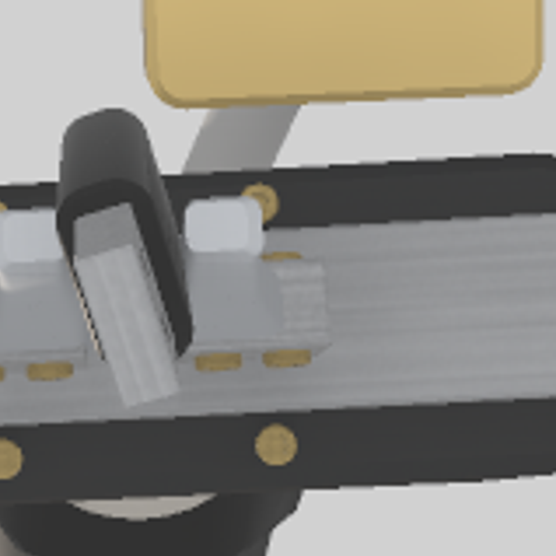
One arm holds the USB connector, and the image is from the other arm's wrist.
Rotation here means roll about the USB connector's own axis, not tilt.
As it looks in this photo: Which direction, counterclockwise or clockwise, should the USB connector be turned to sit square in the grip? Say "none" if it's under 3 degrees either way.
clockwise
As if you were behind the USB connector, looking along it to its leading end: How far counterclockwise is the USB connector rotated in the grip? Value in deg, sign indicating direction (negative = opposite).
-14
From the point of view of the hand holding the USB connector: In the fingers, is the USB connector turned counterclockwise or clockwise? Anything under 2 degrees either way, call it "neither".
clockwise
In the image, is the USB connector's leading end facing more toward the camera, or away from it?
toward
